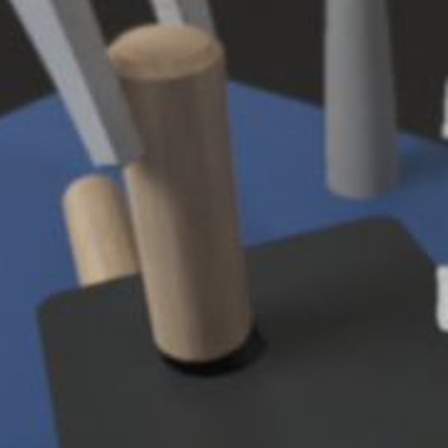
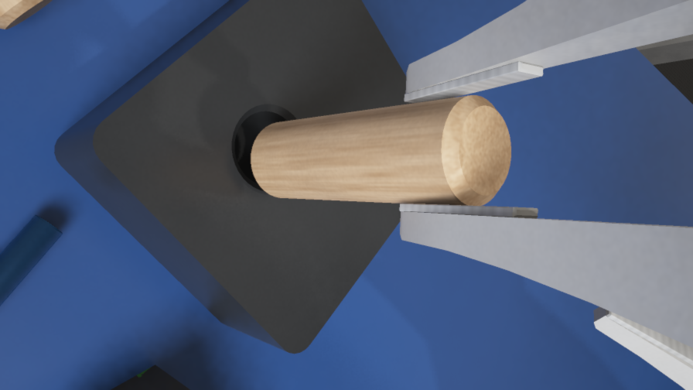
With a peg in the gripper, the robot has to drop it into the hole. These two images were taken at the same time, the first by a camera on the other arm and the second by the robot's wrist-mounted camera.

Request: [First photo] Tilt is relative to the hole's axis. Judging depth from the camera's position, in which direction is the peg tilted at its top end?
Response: Toward the camera's position

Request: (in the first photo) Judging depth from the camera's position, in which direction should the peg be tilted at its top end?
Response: Away from the camera's position

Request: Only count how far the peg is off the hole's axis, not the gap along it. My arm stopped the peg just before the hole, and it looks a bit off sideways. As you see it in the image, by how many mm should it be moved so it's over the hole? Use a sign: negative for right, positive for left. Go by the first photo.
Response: -2.0 mm

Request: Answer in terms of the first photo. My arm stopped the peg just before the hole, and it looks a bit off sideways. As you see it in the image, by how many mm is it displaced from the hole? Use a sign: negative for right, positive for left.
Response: +2.0 mm

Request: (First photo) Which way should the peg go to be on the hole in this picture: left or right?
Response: right

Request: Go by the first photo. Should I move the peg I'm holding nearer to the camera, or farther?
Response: I should move it farther.

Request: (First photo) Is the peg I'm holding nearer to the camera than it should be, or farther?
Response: It's nearer than it should be.

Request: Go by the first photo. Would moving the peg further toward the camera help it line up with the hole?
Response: No
